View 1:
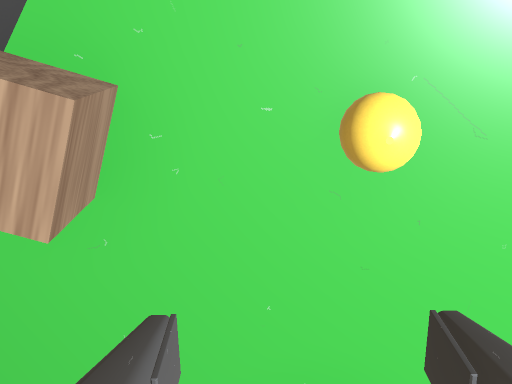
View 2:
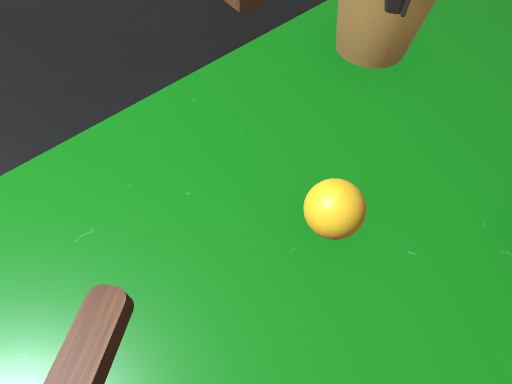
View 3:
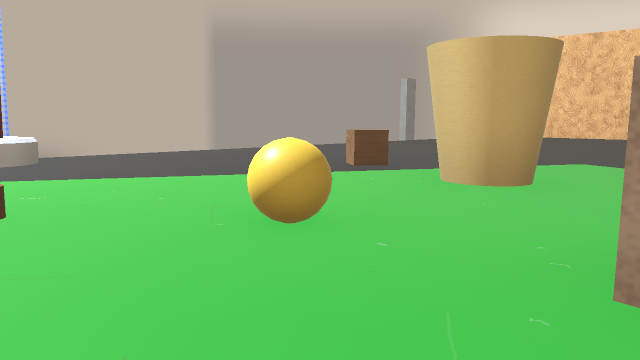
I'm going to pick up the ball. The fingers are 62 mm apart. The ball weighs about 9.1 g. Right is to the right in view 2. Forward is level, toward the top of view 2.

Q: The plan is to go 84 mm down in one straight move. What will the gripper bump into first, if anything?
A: Nothing
